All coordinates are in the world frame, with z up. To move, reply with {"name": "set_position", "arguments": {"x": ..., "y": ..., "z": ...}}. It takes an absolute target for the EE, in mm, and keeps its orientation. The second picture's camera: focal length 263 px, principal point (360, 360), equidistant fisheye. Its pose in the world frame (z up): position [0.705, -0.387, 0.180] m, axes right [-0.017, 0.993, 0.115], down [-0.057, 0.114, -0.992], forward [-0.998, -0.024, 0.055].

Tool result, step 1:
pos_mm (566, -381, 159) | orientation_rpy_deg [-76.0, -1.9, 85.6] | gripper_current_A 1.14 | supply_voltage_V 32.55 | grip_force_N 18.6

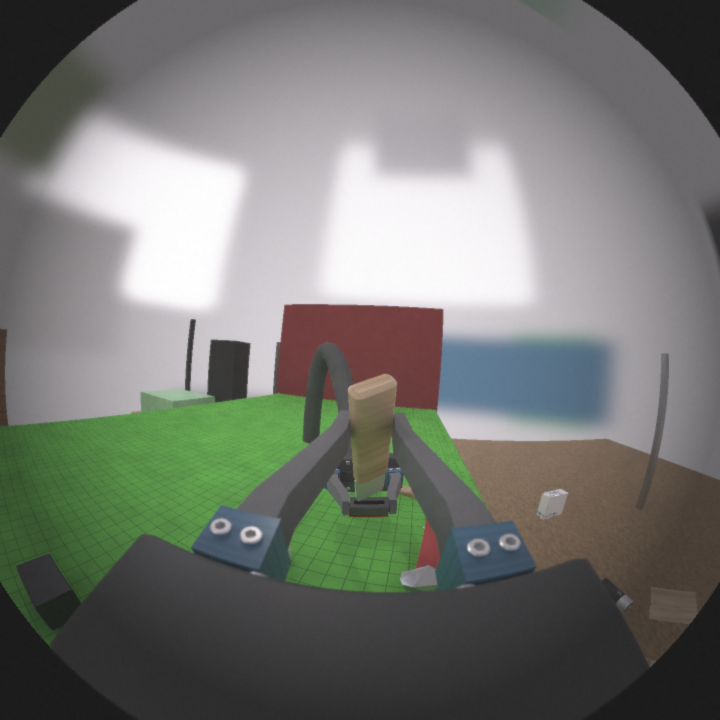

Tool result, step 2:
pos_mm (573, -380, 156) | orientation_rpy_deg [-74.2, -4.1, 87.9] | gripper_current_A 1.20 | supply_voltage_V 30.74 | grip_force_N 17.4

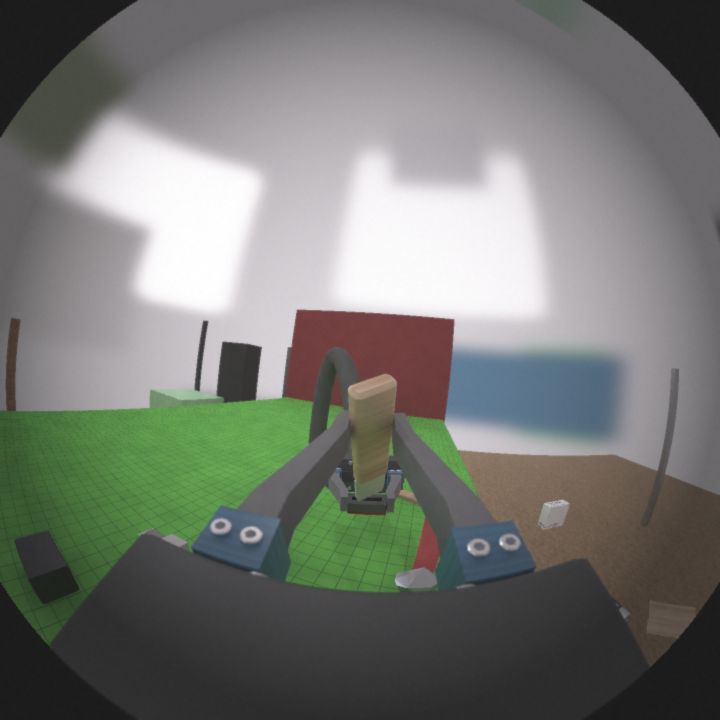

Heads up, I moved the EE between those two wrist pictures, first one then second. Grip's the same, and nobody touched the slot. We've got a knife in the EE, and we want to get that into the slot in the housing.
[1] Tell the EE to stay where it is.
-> {"name": "set_position", "arguments": {"x": 573, "y": -380, "z": 156}}
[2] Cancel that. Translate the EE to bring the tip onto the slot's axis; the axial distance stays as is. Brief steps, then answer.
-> Now at (573, -380, 156)
Move by (-1, -2, 1)
x: 573 - 1 = 572
y: -380 - 2 = -382
z: 156 + 1 = 157
Answer: {"name": "set_position", "arguments": {"x": 572, "y": -382, "z": 157}}
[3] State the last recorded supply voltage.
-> 30.74 V
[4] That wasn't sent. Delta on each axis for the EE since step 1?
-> (7, 1, -3)
